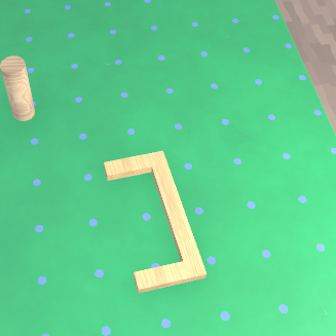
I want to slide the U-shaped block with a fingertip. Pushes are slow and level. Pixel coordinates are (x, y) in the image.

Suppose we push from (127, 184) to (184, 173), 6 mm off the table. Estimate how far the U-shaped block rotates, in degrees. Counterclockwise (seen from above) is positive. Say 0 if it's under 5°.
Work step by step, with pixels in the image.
In the image, it goes mostly right.
The center of mass is at (161, 214).
The push's line passes above the center of mass.
Pushing right, above the center of mass, turns it clockwise.
Answer: -21
